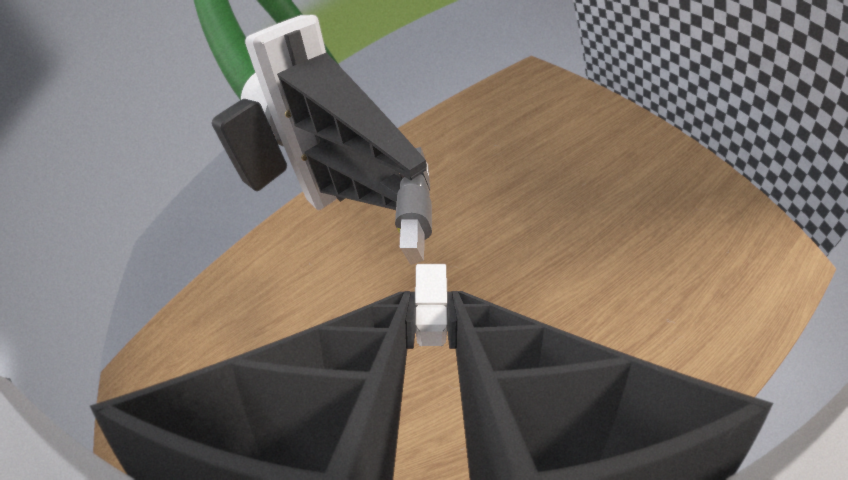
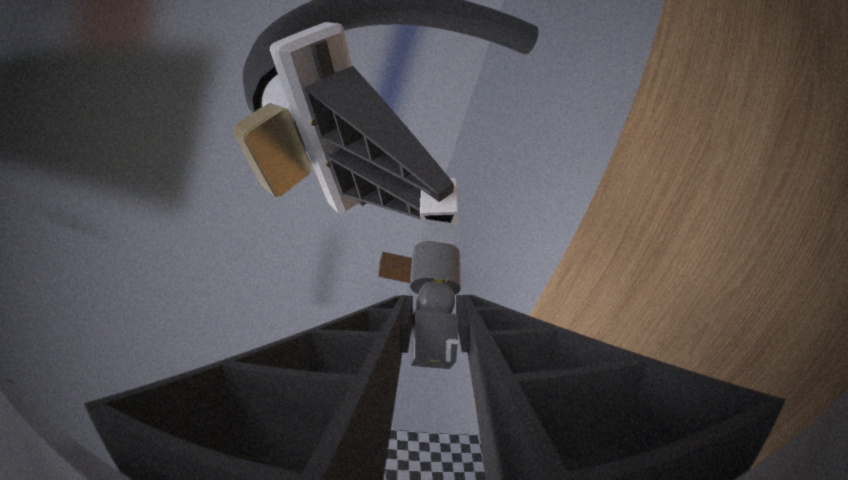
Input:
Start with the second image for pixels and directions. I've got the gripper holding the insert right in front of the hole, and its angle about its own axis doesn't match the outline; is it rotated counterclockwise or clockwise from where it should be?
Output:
It's rotated 15.1° clockwise from where it should be.
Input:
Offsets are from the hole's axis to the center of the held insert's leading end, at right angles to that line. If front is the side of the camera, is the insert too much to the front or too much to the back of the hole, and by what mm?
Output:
Too much to the front, 6.8 mm.
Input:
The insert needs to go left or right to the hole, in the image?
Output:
Right
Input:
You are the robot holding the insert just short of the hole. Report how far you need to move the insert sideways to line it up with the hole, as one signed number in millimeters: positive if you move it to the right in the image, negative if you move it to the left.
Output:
+0.9 mm
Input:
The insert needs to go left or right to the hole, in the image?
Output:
Right
